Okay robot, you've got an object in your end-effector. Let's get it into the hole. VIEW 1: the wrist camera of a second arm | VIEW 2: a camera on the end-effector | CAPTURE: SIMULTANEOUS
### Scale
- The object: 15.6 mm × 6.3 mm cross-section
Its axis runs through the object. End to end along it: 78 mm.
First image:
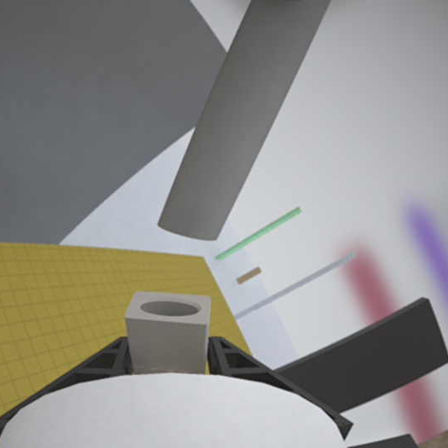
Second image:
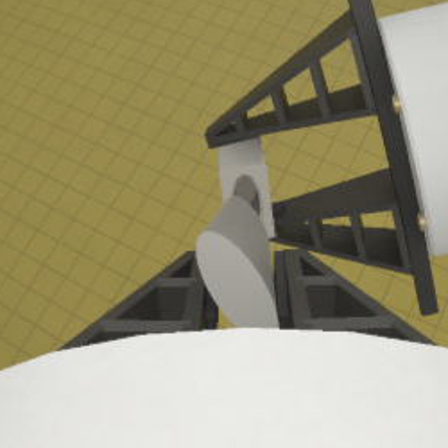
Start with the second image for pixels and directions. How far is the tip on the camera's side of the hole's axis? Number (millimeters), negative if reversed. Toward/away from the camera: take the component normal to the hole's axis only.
5
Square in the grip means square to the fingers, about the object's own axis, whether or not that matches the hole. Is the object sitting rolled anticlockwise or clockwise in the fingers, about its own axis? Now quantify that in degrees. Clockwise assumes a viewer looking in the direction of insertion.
31° anticlockwise
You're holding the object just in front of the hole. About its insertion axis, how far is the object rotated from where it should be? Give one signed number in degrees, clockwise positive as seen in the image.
-25°
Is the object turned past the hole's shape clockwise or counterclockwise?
counterclockwise
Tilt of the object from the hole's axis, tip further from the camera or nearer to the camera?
Further
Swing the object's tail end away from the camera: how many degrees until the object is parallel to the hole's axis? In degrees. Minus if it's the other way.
22
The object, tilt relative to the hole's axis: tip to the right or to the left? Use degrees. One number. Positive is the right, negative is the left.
2
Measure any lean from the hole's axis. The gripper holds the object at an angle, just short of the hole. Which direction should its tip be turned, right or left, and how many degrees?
Left, 2 degrees
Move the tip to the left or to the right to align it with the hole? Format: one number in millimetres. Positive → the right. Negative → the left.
0
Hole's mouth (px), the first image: (168, 306)
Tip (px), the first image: (188, 231)
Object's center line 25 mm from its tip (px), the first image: (232, 131)
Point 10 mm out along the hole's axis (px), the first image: (167, 274)
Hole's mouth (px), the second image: (247, 204)
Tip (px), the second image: (248, 224)
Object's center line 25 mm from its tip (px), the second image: (246, 236)
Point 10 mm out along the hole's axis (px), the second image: (249, 221)
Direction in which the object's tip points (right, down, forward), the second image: [0.02, -0.05, 1.00]
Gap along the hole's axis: 22 mm
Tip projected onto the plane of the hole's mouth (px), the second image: (243, 186)
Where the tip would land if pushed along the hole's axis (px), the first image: (188, 307)
